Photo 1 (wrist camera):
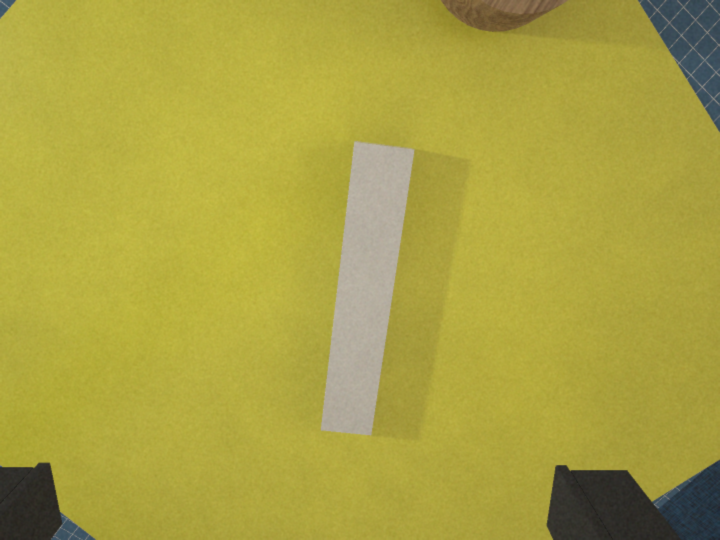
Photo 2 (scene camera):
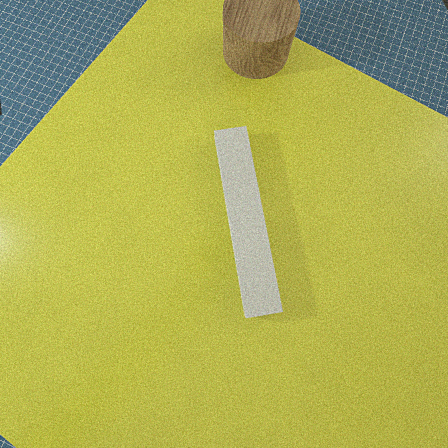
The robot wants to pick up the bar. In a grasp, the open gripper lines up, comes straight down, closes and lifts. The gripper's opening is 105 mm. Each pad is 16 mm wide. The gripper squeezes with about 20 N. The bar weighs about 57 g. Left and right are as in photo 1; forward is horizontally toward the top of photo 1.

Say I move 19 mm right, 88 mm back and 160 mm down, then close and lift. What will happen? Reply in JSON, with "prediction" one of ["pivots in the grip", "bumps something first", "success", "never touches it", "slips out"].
{"prediction": "success"}

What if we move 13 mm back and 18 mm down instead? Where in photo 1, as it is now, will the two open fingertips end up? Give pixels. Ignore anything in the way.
[106, 482] and [516, 484]

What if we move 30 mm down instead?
[121, 413] and [508, 416]

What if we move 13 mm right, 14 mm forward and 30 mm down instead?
[164, 367] and [562, 370]

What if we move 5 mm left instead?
[32, 492] and [525, 495]

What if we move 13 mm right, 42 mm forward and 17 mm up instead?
[34, 347] and [704, 353]

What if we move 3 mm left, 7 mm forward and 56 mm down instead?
[146, 347] and [475, 350]

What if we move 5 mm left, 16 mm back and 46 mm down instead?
[135, 428] and [471, 430]
